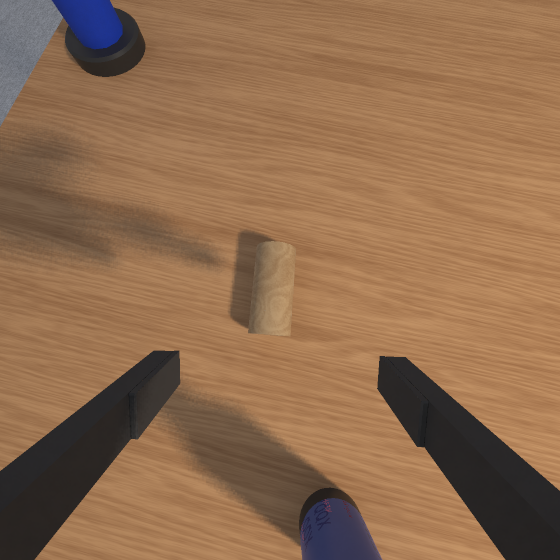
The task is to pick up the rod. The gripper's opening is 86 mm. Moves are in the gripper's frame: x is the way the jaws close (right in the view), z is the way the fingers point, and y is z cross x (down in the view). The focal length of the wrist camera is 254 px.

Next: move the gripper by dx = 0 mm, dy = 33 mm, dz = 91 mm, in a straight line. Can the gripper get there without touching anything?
Yes

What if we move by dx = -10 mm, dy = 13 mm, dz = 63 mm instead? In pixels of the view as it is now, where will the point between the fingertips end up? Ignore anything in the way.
[264, 344]

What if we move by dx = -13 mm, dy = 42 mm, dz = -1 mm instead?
[248, 458]

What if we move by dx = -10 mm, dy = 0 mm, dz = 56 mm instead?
[264, 329]
